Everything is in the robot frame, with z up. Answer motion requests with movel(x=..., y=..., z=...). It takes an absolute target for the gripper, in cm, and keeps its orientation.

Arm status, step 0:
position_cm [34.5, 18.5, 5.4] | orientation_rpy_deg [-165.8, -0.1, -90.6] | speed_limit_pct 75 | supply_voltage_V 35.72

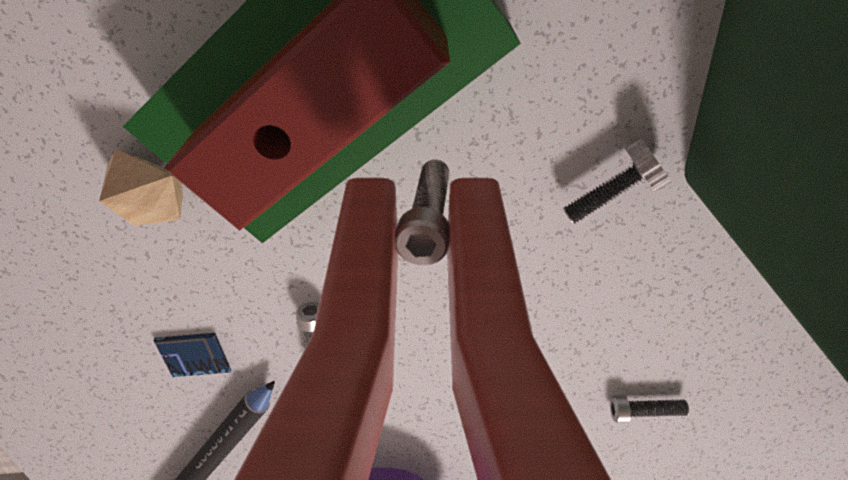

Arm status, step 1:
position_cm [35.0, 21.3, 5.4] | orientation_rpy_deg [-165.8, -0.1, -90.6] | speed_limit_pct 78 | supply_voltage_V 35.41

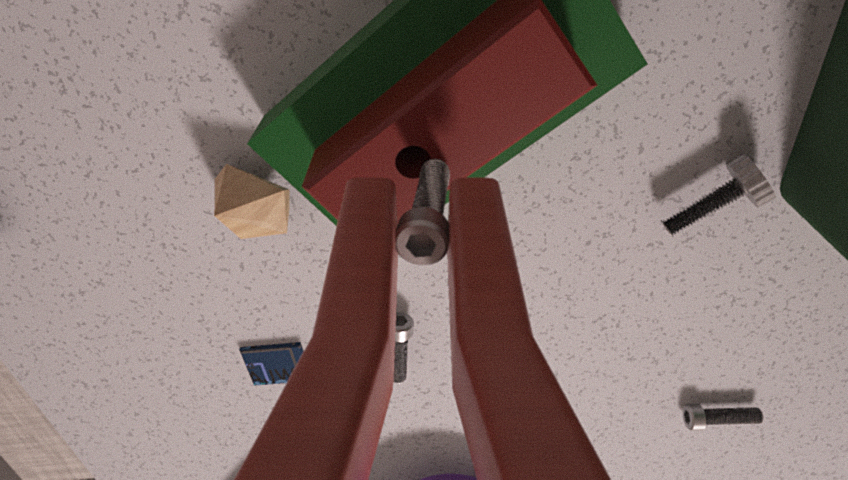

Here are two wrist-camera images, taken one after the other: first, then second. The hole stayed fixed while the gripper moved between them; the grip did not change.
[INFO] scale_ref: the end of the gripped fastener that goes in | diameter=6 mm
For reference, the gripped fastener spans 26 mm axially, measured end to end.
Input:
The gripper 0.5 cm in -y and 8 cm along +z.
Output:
movel(x=35.0, y=20.8, z=13.4)
